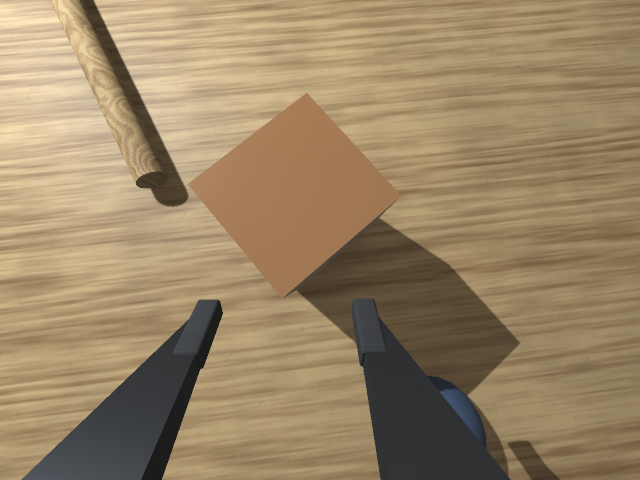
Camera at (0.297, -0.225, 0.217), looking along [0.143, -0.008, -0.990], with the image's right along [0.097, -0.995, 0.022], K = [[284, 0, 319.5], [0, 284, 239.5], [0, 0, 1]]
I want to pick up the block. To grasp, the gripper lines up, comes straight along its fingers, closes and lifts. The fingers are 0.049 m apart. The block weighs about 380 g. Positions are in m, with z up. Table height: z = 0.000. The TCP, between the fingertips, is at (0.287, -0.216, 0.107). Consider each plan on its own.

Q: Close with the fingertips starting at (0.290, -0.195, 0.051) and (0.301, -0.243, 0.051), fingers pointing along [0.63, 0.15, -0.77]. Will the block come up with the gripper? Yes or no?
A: No

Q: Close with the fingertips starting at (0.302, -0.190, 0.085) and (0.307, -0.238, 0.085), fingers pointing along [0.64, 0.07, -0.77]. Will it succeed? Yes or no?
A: No
